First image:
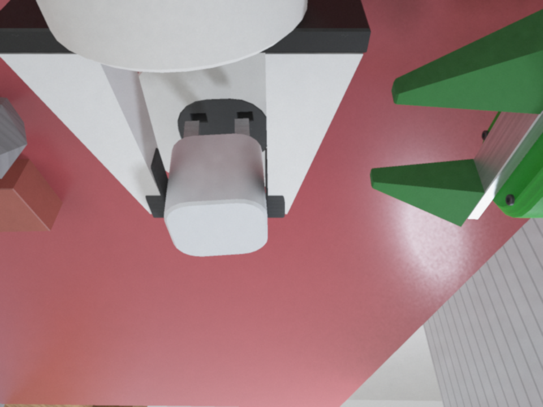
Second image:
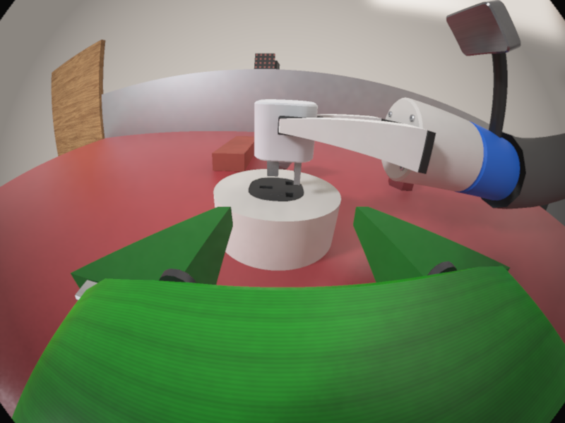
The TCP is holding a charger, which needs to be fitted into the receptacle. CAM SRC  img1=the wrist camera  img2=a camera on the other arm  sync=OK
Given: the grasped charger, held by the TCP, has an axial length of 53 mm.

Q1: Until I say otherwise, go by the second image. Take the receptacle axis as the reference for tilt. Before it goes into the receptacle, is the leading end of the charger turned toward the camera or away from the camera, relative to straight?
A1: away
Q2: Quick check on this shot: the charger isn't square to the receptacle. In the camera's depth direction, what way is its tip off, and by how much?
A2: Away from the camera, 4°
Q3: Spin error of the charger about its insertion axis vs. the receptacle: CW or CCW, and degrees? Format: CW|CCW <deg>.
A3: CW 2
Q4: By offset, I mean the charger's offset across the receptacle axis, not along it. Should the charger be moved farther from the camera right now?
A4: No
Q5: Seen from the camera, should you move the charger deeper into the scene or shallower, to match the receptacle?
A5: Shallower
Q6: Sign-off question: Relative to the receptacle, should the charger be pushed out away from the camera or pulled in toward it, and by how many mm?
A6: In toward the camera, 0.9 mm
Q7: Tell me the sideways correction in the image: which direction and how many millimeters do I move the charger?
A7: Left, 4.4 mm
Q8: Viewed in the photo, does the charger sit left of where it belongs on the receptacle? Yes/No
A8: No
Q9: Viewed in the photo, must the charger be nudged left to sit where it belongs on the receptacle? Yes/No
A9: Yes
